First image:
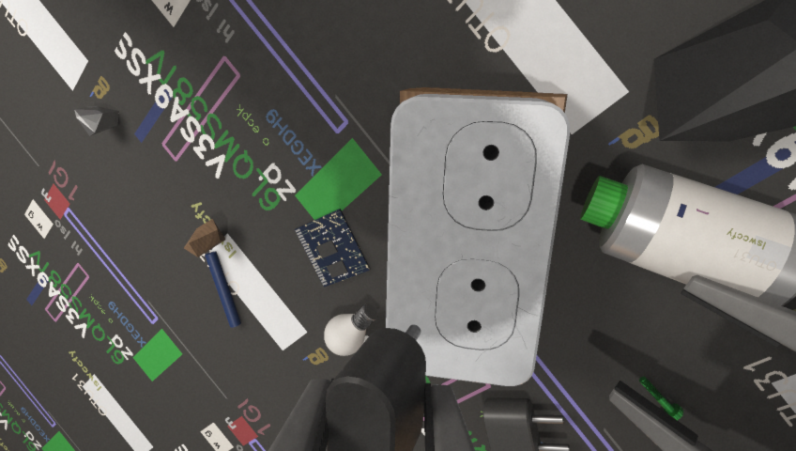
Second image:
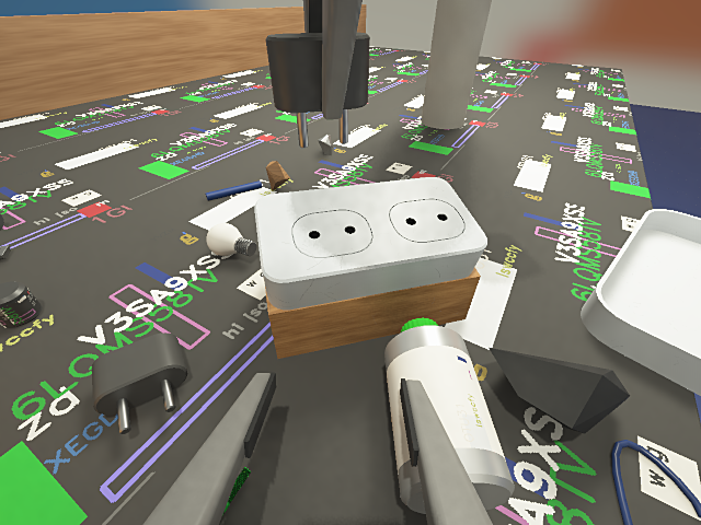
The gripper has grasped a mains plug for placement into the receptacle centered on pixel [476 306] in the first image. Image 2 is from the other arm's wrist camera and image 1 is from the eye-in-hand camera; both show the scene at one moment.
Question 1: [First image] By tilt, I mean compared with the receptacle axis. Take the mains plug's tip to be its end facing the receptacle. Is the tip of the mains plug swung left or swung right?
It's swung right.
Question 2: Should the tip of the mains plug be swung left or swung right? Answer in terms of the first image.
It should be swung left.
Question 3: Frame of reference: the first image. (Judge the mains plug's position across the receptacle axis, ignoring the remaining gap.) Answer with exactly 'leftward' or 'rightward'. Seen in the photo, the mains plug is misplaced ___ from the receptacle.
leftward
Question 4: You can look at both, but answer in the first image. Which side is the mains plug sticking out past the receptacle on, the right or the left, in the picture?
left
